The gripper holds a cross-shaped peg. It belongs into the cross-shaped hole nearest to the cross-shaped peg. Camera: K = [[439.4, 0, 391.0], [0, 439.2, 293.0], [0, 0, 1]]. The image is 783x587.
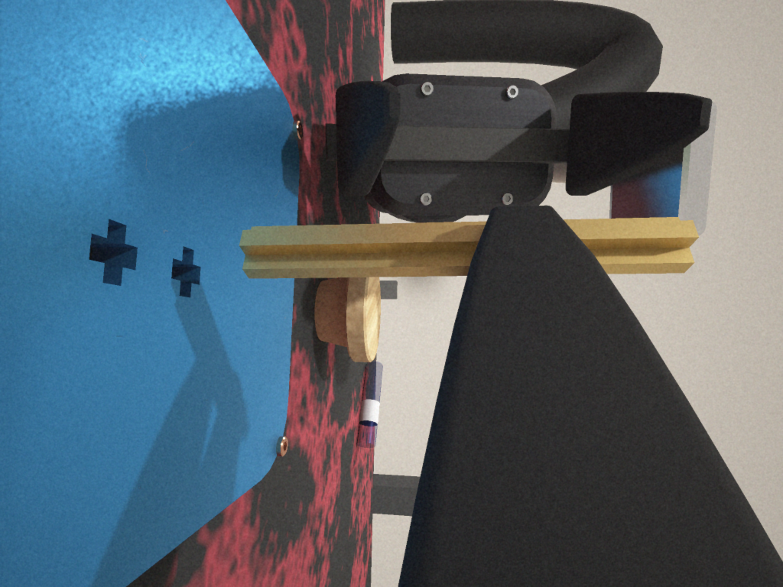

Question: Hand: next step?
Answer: Twist the cross-shaped peg 22 degrees counterclockwise, as seen from its back end. Shift the cross-shaped peg 3 mm down in the image and 3 mm away from the camera. Then slide it straight in.
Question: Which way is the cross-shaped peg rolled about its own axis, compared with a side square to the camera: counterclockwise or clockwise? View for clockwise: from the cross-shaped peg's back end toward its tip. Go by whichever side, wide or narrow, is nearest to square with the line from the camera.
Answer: clockwise
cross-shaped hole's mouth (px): (186, 272)
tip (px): (250, 252)
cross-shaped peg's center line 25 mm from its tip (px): (415, 249)
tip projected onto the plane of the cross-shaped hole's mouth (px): (174, 252)
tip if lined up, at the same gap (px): (259, 273)
